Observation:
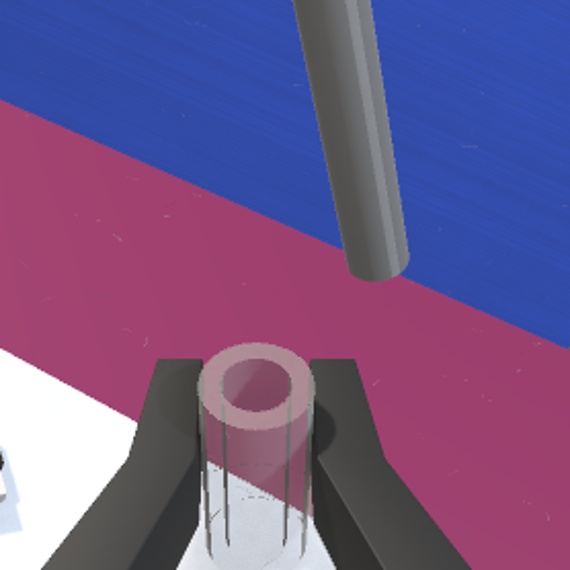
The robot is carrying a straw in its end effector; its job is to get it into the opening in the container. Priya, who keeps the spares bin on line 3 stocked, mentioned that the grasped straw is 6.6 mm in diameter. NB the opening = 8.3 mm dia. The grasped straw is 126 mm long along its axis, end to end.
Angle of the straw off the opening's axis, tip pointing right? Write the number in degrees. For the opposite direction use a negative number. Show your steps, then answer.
Tip at [377, 260]
20 mm back along its center line: [349, 104]
If it were straight, that would be at [393, 98]
The difference has a component of 43.8 px left
At about 10.78 px/mm, that's 43.8 / 10.78 = 4.1 mm
Its back end leans asin(4.1 / 20) = 12° that way, so its tip points right
So: 12

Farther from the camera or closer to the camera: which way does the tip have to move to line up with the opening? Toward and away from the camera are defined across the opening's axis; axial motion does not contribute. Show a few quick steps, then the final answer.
Tip at [377, 260], opening at [256, 384]
Gap along the axis ≈ 18.7 mm
Pushed straight in, it lands at [365, 380]
Its miss has a component of 10.4 px farther from the camera
Scale that way ≈ 6.35 px/mm
Offset = 10.4 / 6.35 = 1.6 mm
So: Closer
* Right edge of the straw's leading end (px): [409, 256]
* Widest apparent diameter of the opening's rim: 71 px
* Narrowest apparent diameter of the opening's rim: 53 px
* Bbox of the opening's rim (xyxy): [220, 358, 291, 411]
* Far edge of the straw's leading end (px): [377, 239]
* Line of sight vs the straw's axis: 47 degrees
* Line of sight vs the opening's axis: 42 degrees
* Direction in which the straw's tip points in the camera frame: [0.20, 0.73, 0.66]
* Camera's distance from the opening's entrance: 12.4 cm
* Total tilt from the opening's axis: 12 degrees
